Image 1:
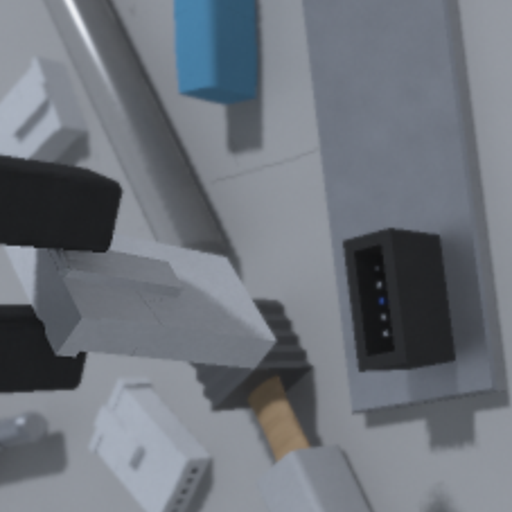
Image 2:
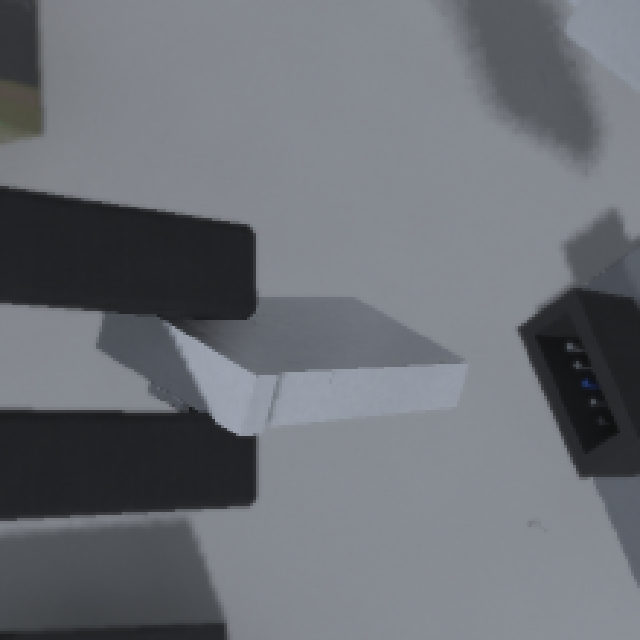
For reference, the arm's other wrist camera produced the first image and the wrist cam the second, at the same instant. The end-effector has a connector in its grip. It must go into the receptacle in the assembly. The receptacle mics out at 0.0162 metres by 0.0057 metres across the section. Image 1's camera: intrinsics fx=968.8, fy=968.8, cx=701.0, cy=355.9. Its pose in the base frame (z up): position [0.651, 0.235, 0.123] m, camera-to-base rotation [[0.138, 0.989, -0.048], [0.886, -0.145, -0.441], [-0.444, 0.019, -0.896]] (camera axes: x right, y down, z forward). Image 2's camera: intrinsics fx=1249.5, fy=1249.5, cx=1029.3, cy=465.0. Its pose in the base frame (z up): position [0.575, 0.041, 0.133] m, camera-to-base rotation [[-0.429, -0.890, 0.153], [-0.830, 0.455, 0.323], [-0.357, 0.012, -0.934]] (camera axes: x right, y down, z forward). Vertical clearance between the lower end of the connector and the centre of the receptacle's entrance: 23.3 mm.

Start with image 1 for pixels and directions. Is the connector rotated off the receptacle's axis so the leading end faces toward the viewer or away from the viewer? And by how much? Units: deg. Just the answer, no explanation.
1° toward
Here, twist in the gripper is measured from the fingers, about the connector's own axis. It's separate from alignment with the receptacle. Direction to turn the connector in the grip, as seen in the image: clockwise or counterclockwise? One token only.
counterclockwise
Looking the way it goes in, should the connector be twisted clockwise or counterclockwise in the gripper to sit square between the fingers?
It should be twisted counterclockwise in the gripper.
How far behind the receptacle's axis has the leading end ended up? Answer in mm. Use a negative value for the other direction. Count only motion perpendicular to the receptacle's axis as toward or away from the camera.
-0.6
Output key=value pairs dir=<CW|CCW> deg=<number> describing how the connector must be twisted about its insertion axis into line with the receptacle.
dir=CW deg=36
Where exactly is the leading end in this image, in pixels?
(242, 312)
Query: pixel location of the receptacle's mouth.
(374, 300)
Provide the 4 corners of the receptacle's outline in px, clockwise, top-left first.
(353, 251), (381, 244), (394, 351), (366, 356)
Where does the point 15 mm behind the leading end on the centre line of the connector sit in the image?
(128, 294)
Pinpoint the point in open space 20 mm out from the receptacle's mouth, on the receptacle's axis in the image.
(261, 295)
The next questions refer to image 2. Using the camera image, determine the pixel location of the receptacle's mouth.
(576, 382)
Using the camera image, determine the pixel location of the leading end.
(406, 351)
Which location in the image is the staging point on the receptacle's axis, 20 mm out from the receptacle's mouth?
(441, 373)
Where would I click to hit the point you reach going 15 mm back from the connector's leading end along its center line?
(276, 357)
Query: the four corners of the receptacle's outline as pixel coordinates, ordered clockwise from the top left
(534, 334), (568, 311), (619, 432), (584, 454)
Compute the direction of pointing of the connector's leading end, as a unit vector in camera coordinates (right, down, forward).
[0.31, -0.12, 0.94]
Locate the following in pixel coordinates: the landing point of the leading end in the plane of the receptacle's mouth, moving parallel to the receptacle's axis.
(568, 366)
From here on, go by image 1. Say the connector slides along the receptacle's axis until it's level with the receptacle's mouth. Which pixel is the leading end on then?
(376, 315)
